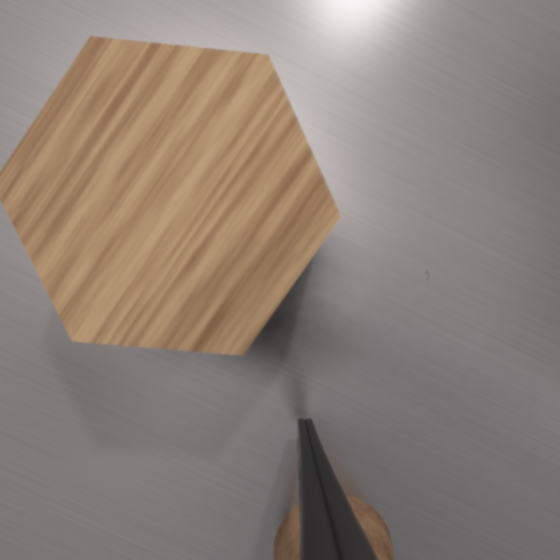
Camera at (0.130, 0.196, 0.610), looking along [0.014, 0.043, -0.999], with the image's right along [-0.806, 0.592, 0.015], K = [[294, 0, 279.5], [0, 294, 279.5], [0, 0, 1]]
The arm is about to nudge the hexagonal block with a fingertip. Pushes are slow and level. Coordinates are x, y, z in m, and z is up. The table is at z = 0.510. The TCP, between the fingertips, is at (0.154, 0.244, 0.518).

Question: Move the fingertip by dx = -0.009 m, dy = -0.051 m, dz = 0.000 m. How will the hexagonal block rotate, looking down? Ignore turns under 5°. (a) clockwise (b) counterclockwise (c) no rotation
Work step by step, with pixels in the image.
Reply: The push goes from (304, 431) to (232, 287).
In the image, it goes mostly up.
The center of mass is at (189, 213). Projected to the push's height, it's at (197, 217).
The push's line passes through the center of mass.
Pushing up, through the center of mass, slides it with almost no turn.
Answer: c

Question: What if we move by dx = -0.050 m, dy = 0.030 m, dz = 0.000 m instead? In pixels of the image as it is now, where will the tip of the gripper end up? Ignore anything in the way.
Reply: (482, 414)

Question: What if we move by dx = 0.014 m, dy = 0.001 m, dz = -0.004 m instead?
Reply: (272, 452)
